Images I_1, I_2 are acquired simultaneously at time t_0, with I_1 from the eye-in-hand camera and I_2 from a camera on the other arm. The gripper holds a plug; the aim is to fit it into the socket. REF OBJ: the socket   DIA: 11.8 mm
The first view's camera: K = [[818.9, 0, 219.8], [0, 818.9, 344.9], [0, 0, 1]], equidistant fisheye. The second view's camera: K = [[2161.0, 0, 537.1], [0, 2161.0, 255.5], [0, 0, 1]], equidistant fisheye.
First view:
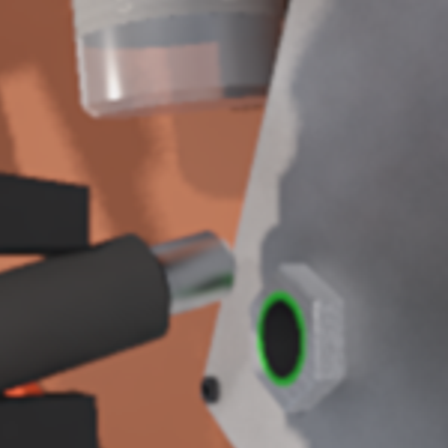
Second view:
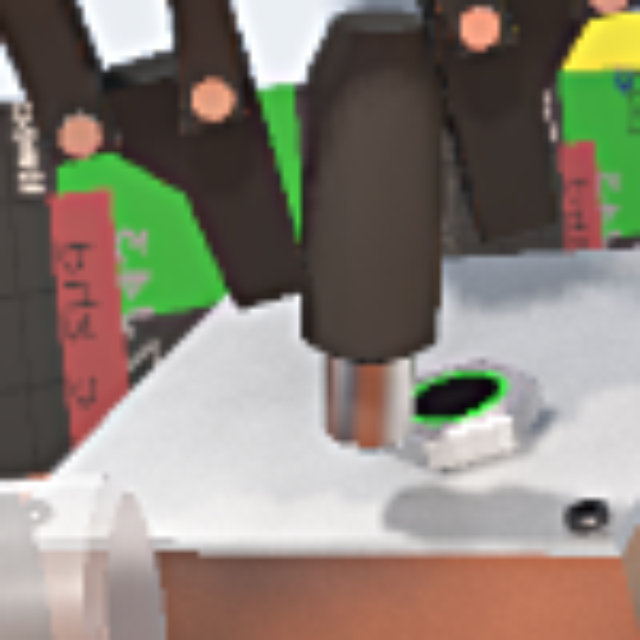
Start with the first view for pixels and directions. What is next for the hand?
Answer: Tilt the plug's back end 15 degrees up in the image, pivoting on its tip. Shift the plug 11.9 mm down in the image and 11.6 mm closer to the camera. Then push it straight in.
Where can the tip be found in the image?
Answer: (223, 261)
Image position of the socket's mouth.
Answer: (280, 339)
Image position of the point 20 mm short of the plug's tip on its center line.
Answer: (107, 298)
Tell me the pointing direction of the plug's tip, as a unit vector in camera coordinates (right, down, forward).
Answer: [0.85, -0.31, 0.43]
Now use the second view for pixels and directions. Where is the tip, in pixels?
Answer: (367, 439)
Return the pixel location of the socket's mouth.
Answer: (454, 396)
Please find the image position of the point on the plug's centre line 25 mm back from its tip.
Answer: (371, 246)
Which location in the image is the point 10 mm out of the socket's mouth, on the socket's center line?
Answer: (436, 327)
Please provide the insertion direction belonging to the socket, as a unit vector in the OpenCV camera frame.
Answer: [0.21, 0.90, 0.38]
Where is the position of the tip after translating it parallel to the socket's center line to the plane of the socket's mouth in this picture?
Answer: (373, 461)
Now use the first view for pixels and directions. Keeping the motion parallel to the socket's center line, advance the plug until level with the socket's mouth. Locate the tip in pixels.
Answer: (240, 261)
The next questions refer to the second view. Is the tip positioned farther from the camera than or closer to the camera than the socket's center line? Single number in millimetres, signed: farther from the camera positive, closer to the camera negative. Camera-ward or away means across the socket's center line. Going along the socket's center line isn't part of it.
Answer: -11.6
